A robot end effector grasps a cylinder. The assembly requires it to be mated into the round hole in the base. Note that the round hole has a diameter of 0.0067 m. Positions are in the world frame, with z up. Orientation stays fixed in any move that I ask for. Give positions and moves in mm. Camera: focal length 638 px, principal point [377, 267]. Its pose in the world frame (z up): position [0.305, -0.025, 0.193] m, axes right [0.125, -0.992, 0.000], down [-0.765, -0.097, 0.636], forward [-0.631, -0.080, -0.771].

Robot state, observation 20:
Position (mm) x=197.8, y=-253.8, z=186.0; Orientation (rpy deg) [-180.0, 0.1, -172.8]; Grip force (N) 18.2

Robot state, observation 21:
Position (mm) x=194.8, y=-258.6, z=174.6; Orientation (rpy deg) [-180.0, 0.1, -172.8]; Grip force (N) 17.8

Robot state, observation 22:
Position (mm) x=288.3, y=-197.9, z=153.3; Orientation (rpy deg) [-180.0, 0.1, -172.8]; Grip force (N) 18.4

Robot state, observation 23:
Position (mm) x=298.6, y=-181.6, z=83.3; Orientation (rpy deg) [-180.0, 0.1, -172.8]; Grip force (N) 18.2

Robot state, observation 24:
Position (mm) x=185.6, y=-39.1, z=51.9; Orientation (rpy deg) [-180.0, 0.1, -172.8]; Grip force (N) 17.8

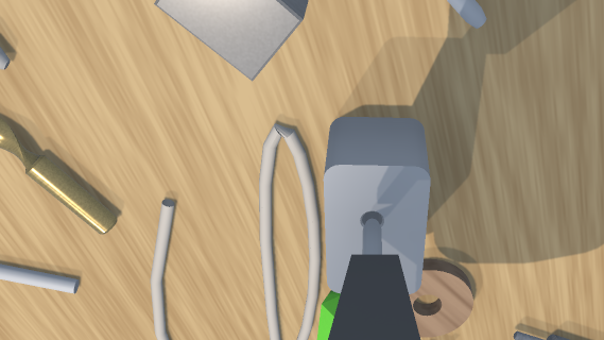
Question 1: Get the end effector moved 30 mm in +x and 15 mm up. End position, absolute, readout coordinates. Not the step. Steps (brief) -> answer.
Now at x=185.6, y=-39.1, z=51.9
Move by x=30.0, y=0.0, z=15.0
x: 185.6 + 30.0 = 215.6
y: -39.1 + 0.0 = -39.1
z: 51.9 + 15.0 = 66.9
Answer: x=215.6, y=-39.1, z=66.9
